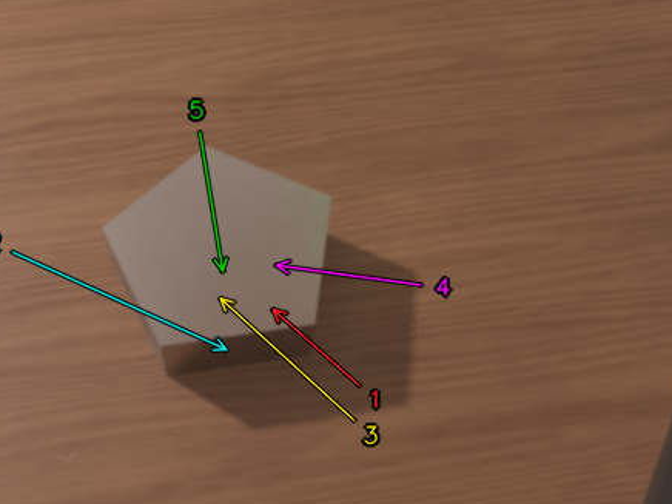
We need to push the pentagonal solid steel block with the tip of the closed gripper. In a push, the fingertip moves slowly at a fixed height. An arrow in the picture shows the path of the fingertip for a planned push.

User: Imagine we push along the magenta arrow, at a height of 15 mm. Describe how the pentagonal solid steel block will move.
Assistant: It slides along with almost no turn.
